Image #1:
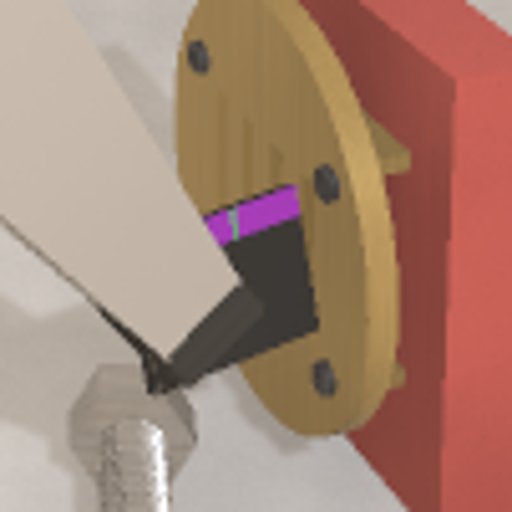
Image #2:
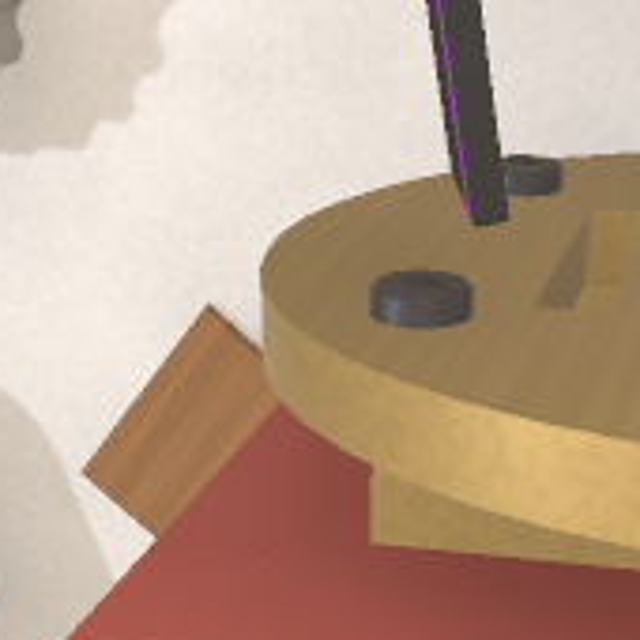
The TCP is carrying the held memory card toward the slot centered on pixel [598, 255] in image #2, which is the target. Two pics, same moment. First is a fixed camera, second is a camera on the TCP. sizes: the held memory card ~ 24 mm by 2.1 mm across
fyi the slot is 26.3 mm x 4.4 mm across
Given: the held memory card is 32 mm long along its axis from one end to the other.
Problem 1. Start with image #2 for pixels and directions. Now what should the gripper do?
Swing the held memory card's tail end 11.3° right and 2.8° toward the camera, pivoting on its leading end. Turn it 14.5° clockwise, as seen from its tail end. Move the held memory card 7.9 mm right and 2.7 mm away from the camera. Then push it straight in.
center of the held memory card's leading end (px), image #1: [304, 256]
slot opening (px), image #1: [306, 250]
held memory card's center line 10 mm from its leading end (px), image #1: [253, 276]
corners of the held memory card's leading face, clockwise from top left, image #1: [288, 182], [296, 184], [320, 329], [313, 326]
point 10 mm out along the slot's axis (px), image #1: [250, 262]
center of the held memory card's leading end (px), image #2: [477, 195]
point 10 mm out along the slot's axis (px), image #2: [612, 85]
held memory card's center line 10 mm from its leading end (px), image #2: [452, 17]
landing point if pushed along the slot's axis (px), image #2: [474, 262]
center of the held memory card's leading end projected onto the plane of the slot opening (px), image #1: [327, 251]

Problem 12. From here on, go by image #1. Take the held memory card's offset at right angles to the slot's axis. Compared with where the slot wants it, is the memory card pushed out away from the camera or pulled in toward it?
Pulled in

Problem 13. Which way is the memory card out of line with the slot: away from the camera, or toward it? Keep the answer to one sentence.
It is out of line toward the camera.
